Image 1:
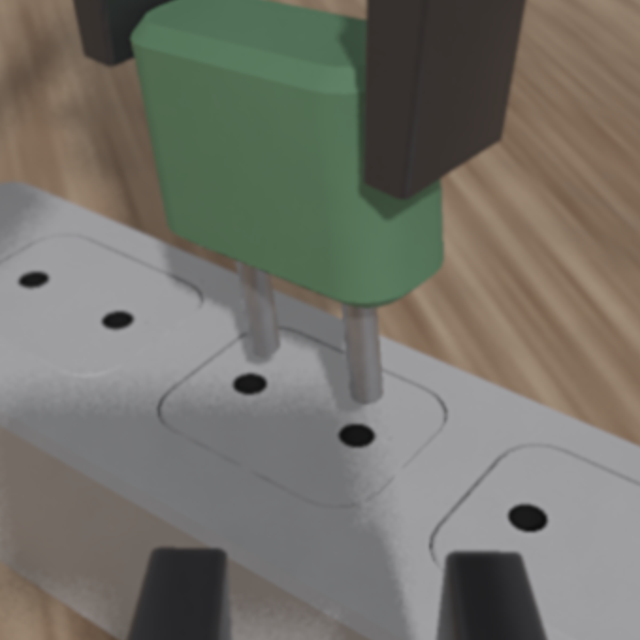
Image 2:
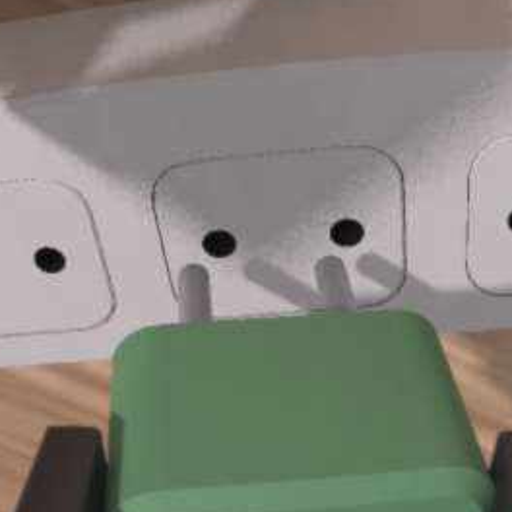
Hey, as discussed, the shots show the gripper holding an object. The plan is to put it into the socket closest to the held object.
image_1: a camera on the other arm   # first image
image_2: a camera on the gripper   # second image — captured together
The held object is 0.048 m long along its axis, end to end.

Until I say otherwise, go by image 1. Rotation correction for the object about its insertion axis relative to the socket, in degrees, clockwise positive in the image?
-7
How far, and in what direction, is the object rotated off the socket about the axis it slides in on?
7 degrees clockwise
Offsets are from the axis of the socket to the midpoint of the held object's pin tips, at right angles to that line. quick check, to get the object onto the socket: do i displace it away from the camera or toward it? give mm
away from the camera, 3 mm
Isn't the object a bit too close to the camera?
Yes
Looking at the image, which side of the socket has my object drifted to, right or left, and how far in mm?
Right, 2 mm
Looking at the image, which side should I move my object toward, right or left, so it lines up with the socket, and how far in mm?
Left, 2 mm
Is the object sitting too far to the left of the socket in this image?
No
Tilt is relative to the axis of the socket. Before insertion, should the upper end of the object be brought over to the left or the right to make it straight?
right
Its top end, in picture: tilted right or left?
left
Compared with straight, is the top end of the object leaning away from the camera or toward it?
Away
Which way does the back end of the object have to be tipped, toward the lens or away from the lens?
Toward the lens
